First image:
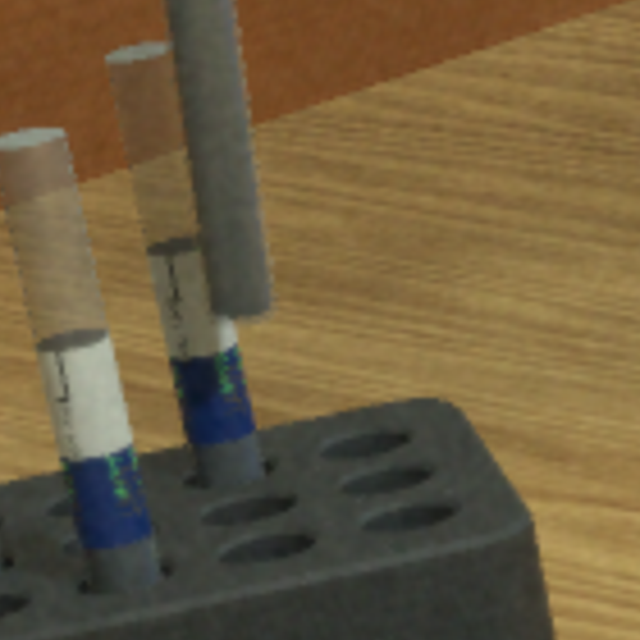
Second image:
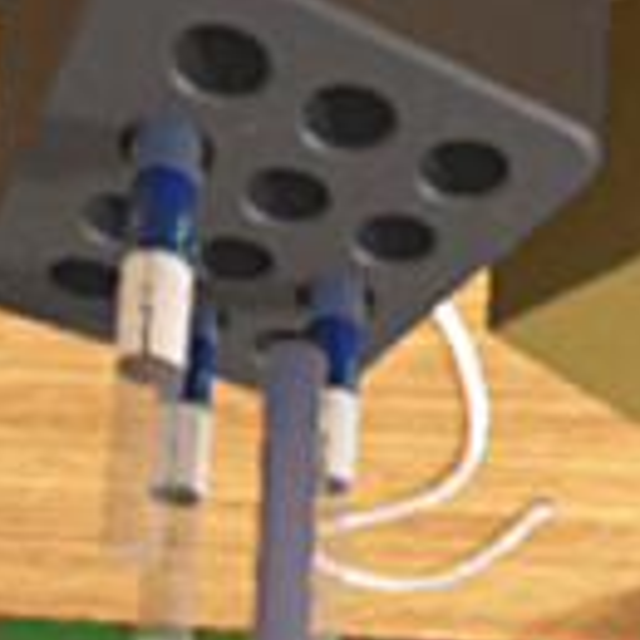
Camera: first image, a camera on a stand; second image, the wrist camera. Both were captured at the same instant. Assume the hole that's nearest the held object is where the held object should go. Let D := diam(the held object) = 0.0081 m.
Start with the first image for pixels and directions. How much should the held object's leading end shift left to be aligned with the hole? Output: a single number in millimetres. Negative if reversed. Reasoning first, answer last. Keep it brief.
Leading end at (242, 318), hole at (247, 507)
Gap along the axis ≈ 22.2 mm
Pushed straight in, it lands at (280, 503)
Its miss has a component of 33.8 px right
Scale that way ≈ 8.85 px/mm
Offset = 33.8 / 8.85 = 3.8 mm
So: 3.8
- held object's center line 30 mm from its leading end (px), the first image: (205, 57)
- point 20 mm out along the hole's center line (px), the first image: (212, 340)
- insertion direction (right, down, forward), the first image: [0.12, 0.91, 0.39]
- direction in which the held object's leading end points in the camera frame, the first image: [0.06, 0.92, 0.38]
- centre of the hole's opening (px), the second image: (285, 199)
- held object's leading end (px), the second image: (293, 356)
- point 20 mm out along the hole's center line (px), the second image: (274, 350)
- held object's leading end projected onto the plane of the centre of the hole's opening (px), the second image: (306, 185)

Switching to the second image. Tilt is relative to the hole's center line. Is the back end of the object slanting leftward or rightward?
It slants rightward.

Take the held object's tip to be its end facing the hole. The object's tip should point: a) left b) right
b
